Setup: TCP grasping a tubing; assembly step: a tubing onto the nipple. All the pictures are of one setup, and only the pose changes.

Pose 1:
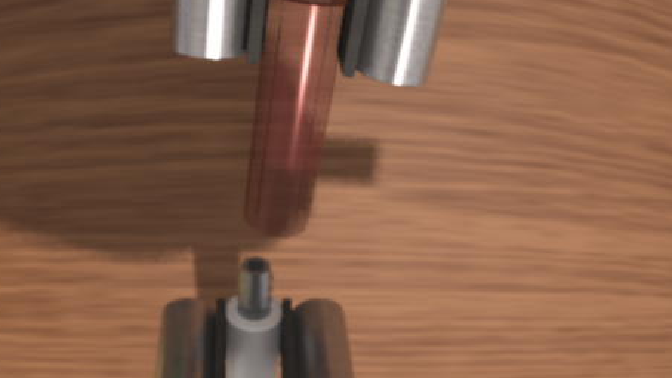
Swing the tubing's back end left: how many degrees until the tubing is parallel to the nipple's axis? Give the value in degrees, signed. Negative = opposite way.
+4
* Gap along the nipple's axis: 10 mm

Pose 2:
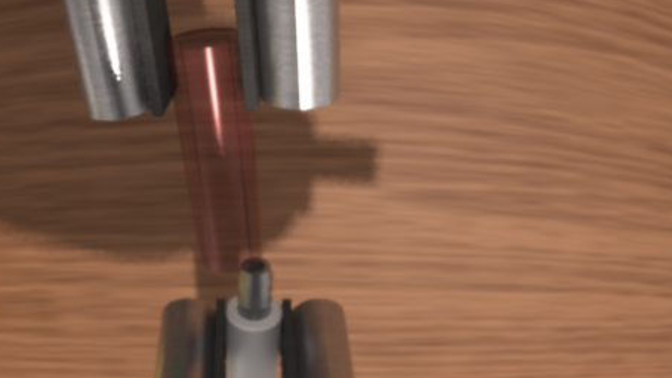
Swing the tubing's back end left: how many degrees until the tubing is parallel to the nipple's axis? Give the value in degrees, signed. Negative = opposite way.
-6
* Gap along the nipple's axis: 3 mm

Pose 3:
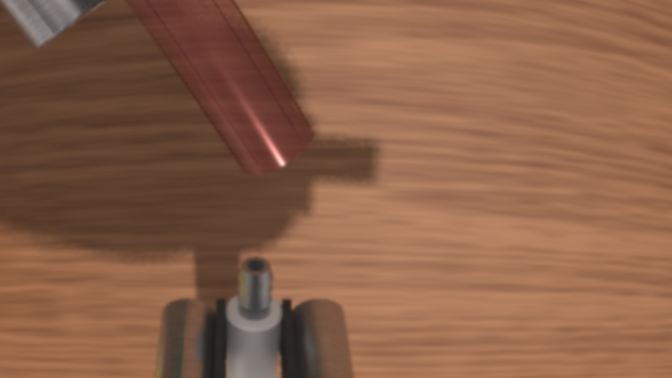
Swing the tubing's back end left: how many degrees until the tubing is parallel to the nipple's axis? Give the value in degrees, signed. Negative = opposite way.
-32
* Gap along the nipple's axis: 32 mm

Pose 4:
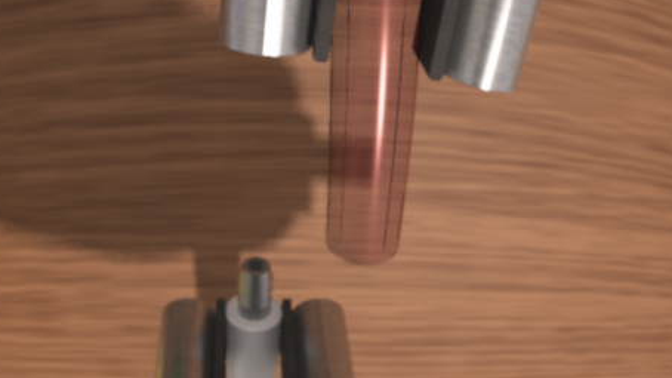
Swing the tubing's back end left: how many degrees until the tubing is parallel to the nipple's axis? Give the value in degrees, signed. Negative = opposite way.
-4
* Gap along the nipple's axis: 15 mm

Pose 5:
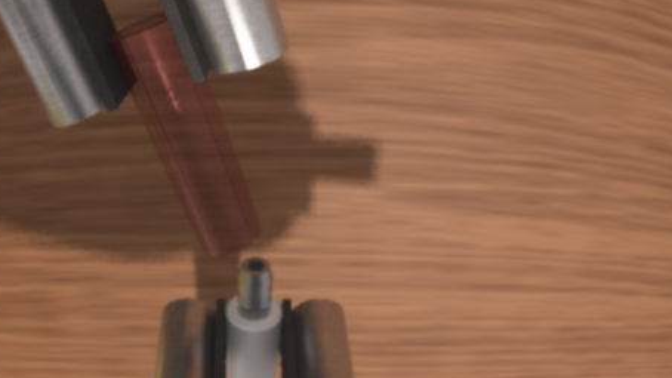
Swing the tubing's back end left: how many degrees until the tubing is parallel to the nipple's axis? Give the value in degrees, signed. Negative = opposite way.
-18
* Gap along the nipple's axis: 7 mm

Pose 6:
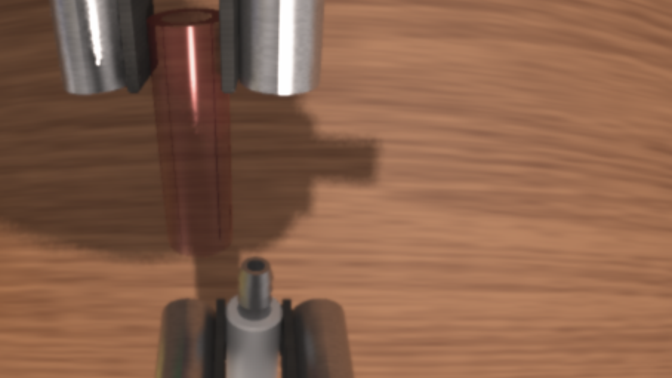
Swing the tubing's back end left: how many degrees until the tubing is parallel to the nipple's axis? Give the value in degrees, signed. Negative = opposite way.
-1
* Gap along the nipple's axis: 6 mm
